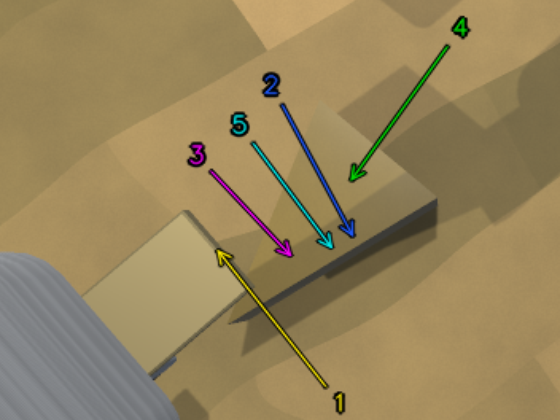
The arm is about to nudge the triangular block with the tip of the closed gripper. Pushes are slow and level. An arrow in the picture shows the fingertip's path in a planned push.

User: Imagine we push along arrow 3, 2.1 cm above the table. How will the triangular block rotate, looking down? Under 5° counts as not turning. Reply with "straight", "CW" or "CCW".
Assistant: CCW
